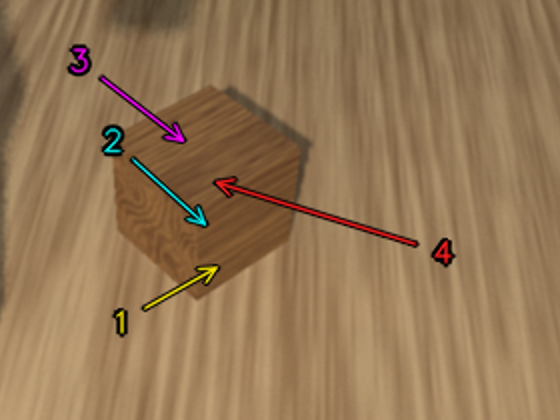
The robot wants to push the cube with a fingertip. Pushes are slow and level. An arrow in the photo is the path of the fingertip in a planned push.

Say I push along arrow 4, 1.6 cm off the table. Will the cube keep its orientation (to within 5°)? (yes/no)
no

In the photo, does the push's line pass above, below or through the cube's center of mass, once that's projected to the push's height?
Above it

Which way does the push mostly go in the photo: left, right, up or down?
left

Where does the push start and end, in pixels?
From (415, 244) to (217, 182)
